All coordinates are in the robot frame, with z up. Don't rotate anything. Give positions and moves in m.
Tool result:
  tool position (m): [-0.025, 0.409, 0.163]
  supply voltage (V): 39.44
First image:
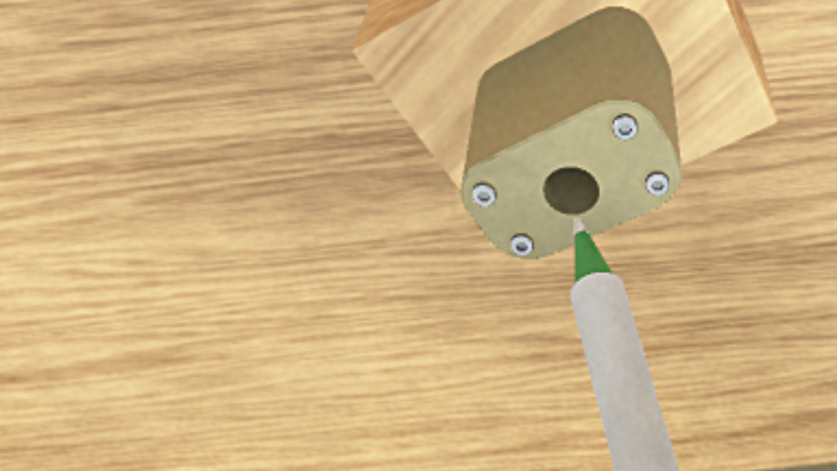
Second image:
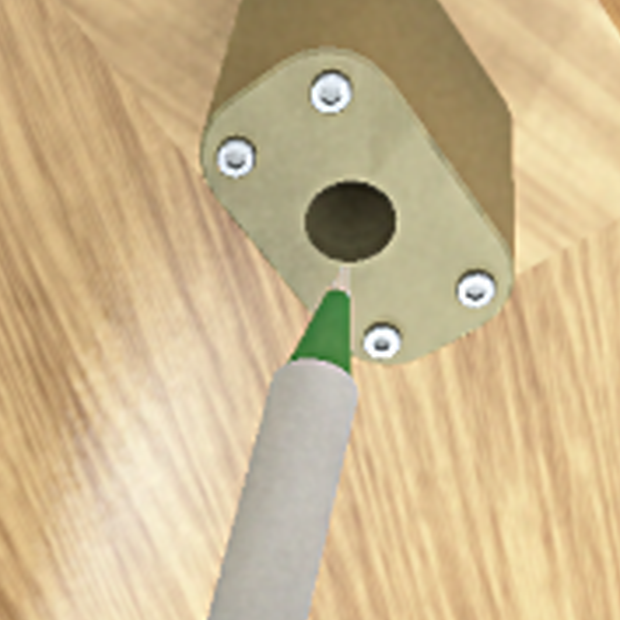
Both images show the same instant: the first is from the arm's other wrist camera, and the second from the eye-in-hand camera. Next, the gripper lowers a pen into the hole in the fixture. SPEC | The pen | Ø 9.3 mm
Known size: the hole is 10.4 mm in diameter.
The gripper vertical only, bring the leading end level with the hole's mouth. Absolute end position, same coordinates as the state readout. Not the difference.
[-0.025, 0.409, 0.155]
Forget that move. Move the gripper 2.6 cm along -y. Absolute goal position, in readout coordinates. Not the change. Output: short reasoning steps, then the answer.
Now at [-0.025, 0.409, 0.163]
Move by [0.000, -0.026, 0.000]
x: -0.025 + 0.000 = -0.025
y: 0.409 - 0.026 = 0.383
z: 0.163 + 0.000 = 0.163
=> [-0.025, 0.383, 0.163]
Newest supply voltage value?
39.44 V
